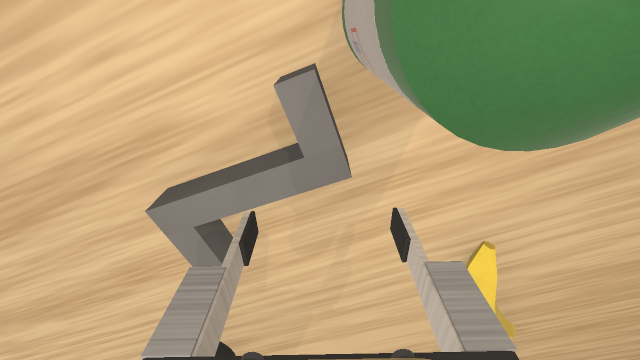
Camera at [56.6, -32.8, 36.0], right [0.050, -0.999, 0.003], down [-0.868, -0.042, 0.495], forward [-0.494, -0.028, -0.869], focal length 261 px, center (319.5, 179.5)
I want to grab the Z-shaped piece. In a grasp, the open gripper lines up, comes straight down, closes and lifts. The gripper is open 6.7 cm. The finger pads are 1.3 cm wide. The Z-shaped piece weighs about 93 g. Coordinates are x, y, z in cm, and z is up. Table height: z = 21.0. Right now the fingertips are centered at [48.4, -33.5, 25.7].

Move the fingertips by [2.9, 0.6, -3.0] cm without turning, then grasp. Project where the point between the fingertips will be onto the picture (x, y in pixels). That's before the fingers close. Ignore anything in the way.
[315, 143]

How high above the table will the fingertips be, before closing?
1.8 cm

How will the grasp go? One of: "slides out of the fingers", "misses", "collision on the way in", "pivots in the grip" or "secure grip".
secure grip

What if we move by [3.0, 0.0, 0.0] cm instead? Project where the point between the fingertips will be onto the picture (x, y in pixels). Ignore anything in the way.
[327, 166]

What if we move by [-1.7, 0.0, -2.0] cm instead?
[321, 221]

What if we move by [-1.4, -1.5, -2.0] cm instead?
[347, 219]
